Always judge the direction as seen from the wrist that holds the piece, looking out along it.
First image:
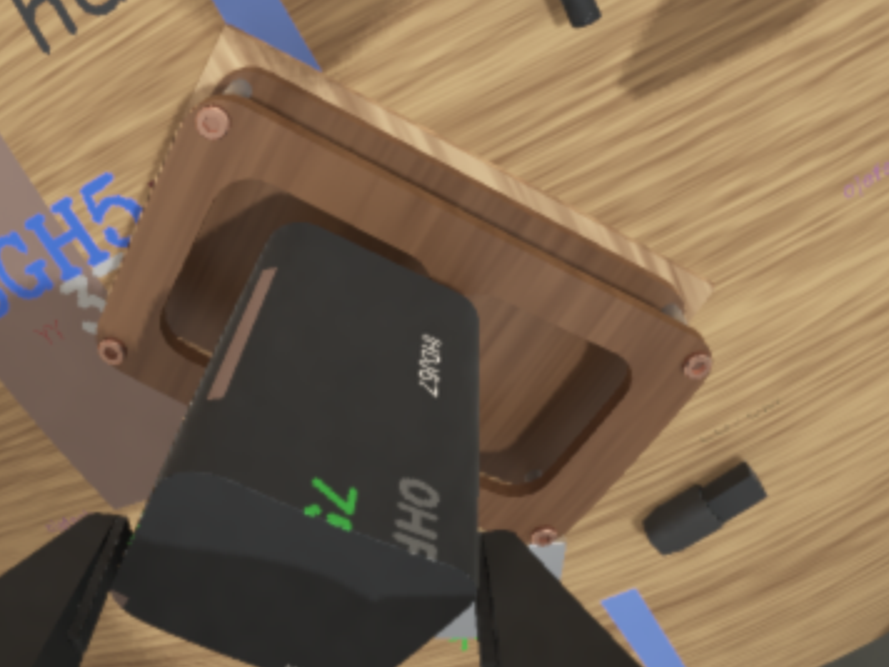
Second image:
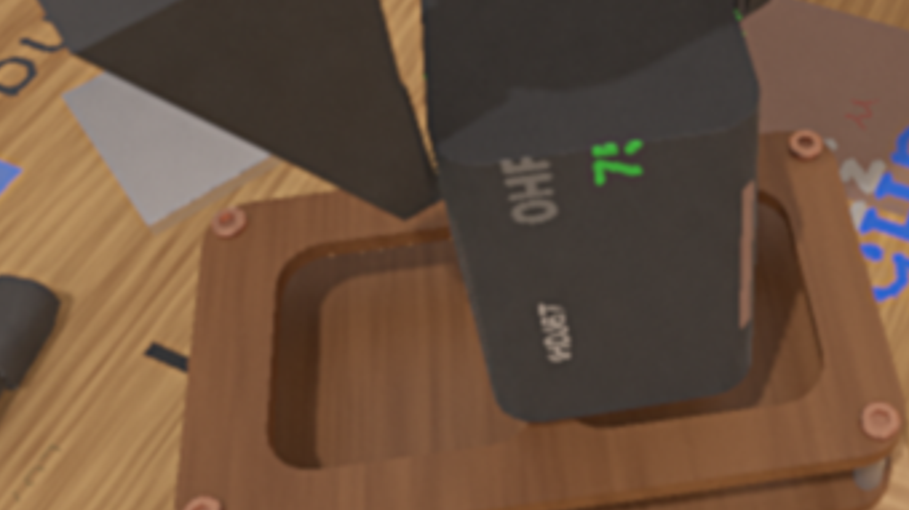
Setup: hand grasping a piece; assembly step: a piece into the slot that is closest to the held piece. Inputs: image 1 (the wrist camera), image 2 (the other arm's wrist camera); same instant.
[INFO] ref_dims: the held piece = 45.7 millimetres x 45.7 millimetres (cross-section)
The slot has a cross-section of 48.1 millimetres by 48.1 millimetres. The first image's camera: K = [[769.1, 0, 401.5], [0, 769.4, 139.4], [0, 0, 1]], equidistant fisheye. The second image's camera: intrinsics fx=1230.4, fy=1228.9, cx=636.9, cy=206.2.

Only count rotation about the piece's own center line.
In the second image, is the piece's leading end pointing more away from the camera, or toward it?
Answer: Away
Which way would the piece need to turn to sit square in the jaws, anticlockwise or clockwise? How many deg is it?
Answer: Anticlockwise, 26.9 degrees
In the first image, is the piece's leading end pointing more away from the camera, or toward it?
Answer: Away
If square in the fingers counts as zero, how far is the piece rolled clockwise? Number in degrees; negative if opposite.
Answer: 26.9
